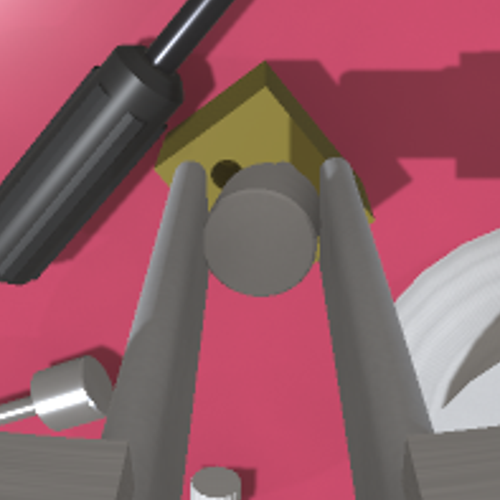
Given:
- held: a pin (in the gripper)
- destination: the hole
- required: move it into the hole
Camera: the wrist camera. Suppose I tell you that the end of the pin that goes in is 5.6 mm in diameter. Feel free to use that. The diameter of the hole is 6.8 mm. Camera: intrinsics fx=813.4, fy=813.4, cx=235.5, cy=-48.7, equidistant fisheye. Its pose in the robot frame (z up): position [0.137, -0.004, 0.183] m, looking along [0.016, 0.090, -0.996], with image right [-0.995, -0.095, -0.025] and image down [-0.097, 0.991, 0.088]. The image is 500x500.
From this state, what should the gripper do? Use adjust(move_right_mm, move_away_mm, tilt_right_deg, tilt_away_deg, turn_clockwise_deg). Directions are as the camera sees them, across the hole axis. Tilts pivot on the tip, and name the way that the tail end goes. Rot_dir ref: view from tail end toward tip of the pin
adjust(-11.1, 4.3, 7, 5, 0)

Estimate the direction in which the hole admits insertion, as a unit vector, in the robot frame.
[0.00, 0.00, -1.00]

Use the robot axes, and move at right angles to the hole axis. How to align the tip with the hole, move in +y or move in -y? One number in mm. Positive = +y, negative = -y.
5.3

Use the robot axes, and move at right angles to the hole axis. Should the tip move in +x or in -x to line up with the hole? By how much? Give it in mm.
10.7 mm +x

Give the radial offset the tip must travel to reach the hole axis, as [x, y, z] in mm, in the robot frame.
[10.7, 5.3, 0.0]

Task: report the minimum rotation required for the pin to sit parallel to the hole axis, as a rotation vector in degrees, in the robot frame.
[-4, -8, 0]
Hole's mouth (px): (227,174)
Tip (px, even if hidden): (283,174)
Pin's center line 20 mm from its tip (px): (272,205)
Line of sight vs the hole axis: 21°
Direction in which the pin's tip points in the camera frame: [0.15, 0.00, 0.99]
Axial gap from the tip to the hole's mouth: 10.8 mm
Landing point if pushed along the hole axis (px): (281,155)
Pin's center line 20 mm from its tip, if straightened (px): (287,215)
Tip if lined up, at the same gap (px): (225,194)
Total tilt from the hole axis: 9°
